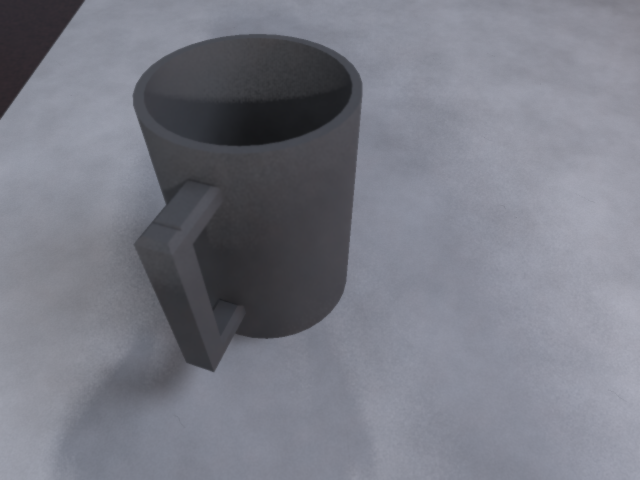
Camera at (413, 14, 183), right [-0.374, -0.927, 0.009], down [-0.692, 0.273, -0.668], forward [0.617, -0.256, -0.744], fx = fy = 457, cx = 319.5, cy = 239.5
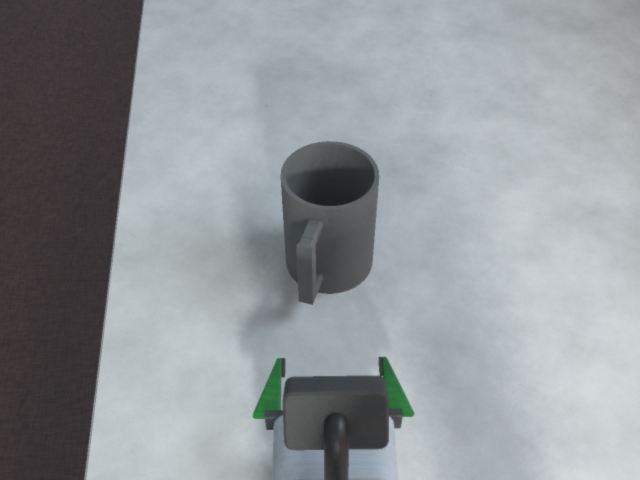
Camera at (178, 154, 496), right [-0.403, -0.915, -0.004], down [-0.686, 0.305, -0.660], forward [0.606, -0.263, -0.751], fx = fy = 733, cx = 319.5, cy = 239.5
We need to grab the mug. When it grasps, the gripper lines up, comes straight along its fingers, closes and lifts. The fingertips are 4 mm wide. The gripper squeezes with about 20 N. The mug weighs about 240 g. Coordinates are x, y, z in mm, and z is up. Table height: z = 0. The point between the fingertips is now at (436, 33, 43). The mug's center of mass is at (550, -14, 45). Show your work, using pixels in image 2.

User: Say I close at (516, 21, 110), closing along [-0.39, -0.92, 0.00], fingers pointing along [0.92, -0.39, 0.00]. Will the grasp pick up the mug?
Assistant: Open fingertips: (255, 215) and (348, 214)
Their height above the table: 110 mm
Way in: clear.
Between the pads: nothing. They close 17 mm to the side of it.
Answer: No.
